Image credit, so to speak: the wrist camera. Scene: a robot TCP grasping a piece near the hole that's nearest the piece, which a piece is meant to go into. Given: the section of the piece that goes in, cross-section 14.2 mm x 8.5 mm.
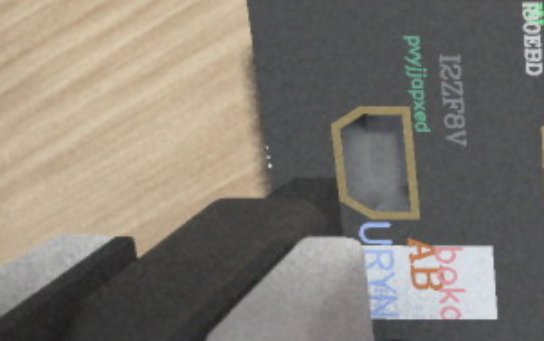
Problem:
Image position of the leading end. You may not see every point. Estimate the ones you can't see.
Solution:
(309, 230)
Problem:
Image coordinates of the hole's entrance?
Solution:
(375, 163)
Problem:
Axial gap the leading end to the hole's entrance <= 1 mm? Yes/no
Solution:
no
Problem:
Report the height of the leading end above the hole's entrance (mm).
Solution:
27.5
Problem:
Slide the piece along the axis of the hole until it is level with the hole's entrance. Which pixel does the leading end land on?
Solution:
(375, 165)
